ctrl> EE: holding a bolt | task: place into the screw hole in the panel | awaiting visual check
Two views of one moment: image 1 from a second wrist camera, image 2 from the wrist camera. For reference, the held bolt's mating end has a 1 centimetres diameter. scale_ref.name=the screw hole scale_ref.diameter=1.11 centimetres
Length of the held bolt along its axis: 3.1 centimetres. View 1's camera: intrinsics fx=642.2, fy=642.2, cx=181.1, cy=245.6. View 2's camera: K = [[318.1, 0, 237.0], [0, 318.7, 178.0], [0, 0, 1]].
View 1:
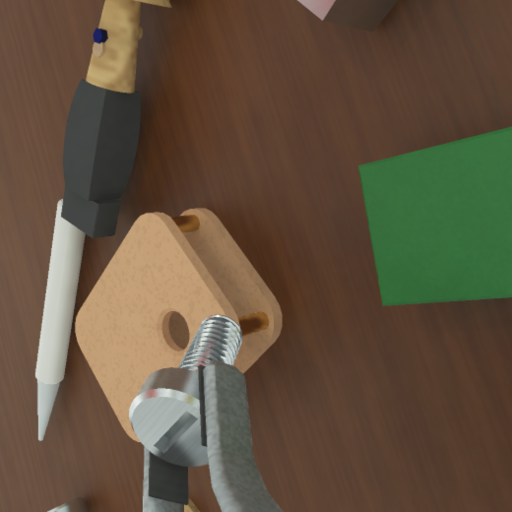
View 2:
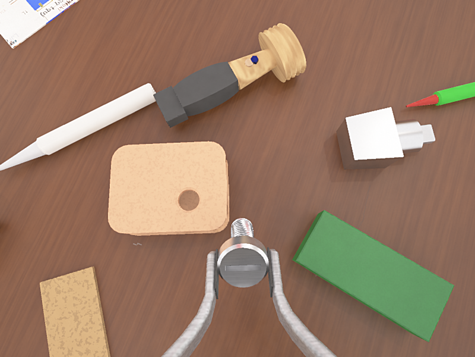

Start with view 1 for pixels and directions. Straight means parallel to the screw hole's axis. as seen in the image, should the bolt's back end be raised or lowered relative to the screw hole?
it should be raised.
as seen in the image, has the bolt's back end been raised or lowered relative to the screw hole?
it's been lowered.
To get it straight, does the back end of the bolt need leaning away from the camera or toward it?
Away from the camera
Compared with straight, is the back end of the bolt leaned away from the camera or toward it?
Toward the camera
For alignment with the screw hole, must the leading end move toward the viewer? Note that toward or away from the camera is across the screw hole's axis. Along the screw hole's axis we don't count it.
no
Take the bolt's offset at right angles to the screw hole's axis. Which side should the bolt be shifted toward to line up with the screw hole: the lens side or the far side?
the far side
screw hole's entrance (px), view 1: (172, 331)
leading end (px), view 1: (222, 331)
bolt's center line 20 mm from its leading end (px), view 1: (193, 392)
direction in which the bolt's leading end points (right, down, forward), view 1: [0.33, -0.49, 0.81]
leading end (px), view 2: (241, 227)
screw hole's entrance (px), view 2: (188, 199)
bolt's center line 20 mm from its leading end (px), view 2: (242, 251)
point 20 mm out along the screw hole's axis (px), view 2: (179, 192)
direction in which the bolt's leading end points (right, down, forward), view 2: [0.00, -0.33, 0.94]
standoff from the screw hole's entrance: 13 mm
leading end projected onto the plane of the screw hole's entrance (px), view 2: (242, 229)
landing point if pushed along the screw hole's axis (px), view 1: (259, 320)
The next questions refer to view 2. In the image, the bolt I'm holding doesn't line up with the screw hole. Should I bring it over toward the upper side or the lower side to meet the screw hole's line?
upper
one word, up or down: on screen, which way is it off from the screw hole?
down
